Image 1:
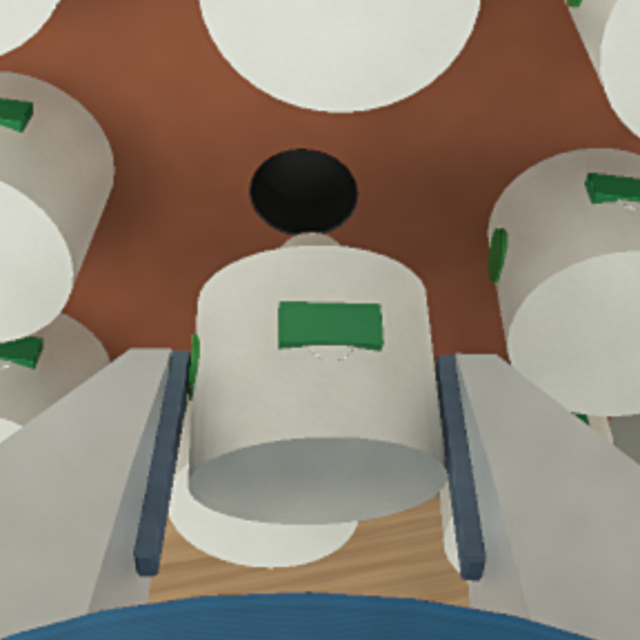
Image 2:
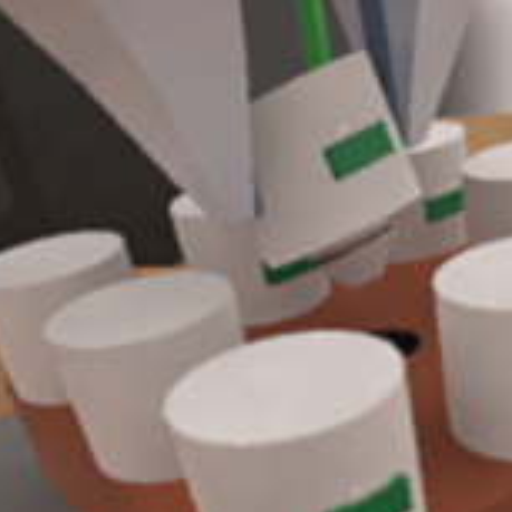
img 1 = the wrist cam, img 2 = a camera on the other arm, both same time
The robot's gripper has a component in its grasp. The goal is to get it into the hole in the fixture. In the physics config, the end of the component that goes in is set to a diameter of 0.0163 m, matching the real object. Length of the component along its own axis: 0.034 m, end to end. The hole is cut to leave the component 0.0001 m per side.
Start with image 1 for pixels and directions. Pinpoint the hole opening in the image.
[303, 194]

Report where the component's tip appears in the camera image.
[310, 246]

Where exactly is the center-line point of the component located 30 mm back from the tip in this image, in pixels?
[317, 456]

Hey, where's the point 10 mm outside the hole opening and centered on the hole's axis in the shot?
[299, 234]

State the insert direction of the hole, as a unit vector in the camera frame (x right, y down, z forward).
[0.04, -0.52, 0.85]

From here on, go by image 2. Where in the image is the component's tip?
[366, 279]

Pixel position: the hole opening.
[379, 346]

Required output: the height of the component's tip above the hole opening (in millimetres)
14.4 mm

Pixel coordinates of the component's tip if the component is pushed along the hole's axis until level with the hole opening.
[377, 351]

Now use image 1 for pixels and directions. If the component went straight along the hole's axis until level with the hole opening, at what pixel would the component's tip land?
[315, 187]

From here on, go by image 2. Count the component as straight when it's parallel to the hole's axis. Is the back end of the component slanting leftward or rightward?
It slants leftward.

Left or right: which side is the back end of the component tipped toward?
Left

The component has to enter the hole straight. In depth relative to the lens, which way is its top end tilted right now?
Away from the lens

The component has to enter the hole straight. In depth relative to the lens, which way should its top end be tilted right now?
Toward the lens

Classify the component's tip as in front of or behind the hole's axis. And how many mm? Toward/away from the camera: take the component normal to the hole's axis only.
In front, 2.2 mm

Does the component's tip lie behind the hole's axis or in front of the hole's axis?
In front

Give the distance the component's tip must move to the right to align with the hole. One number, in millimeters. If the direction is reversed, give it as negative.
0.5

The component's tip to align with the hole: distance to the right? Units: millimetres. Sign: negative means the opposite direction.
0.5

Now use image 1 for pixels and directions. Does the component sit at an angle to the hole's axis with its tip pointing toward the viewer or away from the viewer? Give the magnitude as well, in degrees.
Toward, 18.3°
